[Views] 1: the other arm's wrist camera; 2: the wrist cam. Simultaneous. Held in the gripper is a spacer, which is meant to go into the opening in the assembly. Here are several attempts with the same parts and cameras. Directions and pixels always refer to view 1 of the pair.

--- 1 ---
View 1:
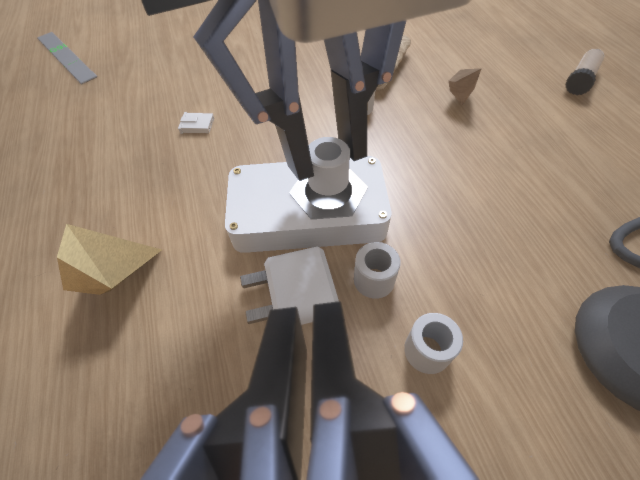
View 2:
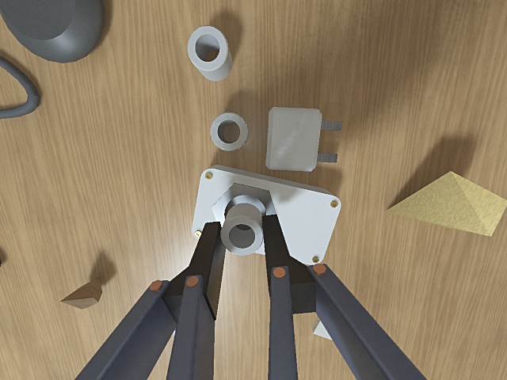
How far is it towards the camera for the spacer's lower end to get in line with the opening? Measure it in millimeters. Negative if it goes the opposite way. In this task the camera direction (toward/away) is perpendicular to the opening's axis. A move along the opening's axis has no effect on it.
0
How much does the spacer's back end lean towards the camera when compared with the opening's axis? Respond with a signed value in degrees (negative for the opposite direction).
0

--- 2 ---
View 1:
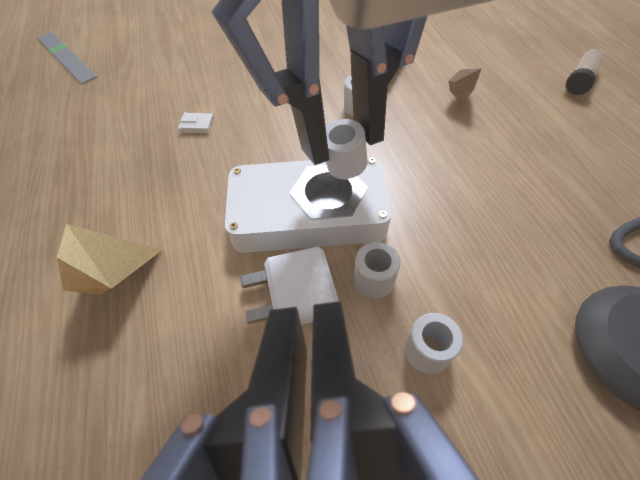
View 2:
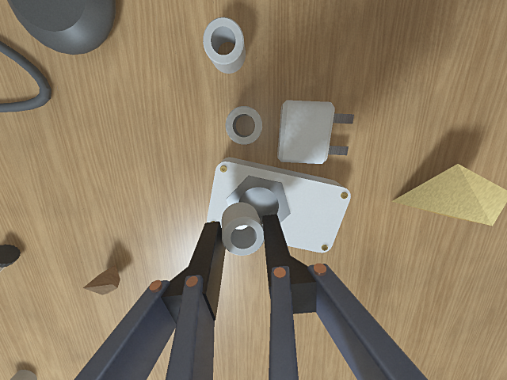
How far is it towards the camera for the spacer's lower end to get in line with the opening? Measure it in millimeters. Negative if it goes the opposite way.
+6
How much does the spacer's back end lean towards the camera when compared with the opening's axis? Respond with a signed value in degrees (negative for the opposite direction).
+4

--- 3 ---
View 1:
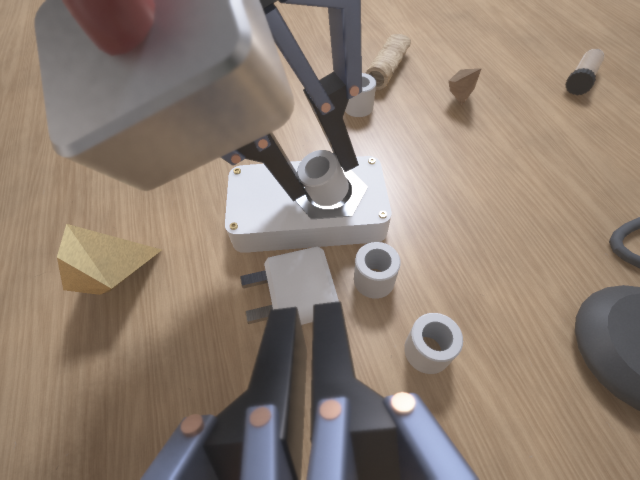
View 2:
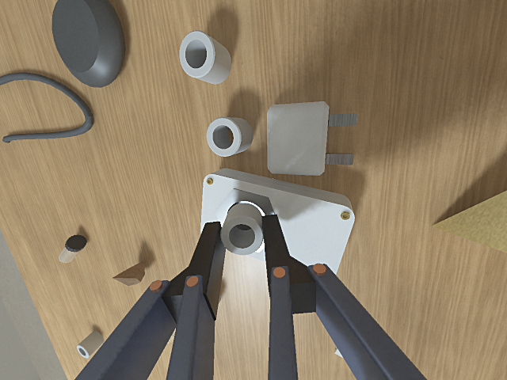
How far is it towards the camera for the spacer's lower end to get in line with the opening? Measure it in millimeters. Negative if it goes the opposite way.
-3
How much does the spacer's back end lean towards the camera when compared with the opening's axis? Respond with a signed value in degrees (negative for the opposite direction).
+8

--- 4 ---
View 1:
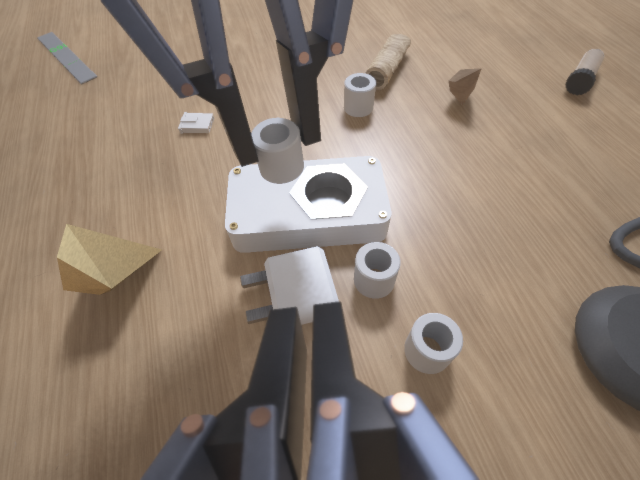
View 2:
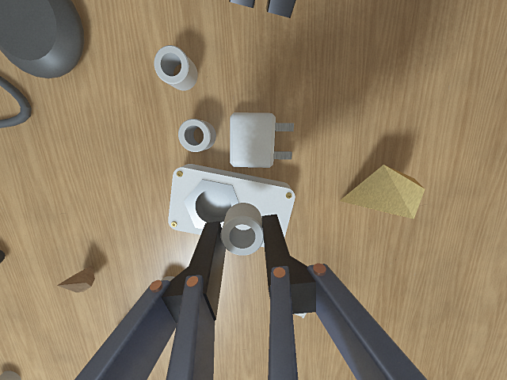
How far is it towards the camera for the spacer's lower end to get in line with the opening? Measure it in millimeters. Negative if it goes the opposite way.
-7
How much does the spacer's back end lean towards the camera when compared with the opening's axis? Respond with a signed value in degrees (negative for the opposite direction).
+1
